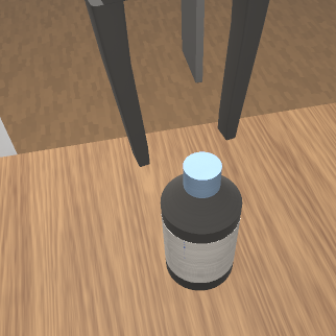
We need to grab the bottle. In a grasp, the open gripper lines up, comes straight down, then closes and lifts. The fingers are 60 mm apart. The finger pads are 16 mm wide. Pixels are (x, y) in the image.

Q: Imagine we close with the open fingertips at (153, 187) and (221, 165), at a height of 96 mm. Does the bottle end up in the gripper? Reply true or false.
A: false
